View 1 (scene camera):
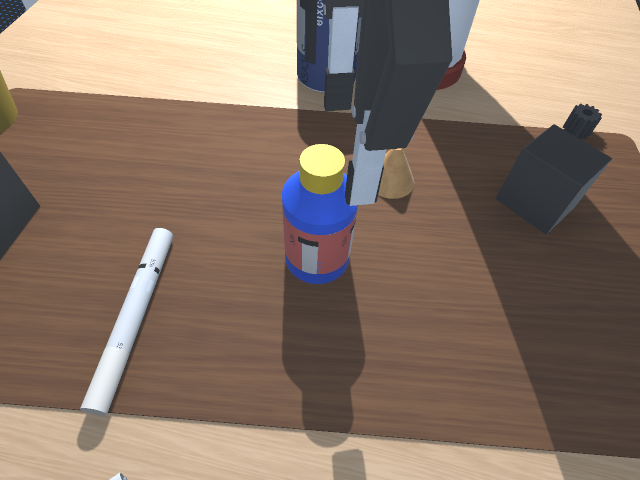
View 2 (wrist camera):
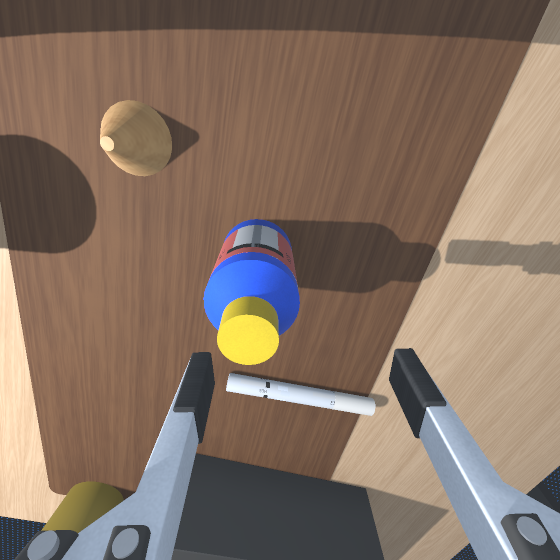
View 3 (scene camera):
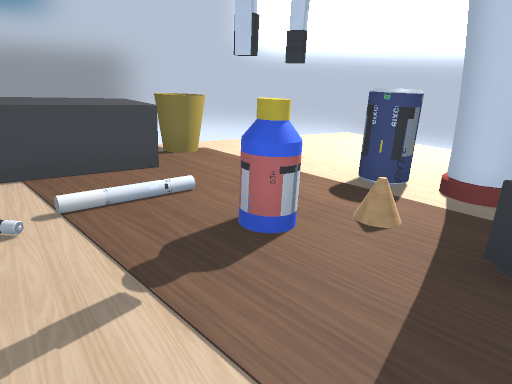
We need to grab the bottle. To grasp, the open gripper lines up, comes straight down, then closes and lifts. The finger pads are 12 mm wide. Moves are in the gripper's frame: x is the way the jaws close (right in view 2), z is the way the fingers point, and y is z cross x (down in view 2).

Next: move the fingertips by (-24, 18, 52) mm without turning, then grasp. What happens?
It's held firmly, and lifts cleanly.
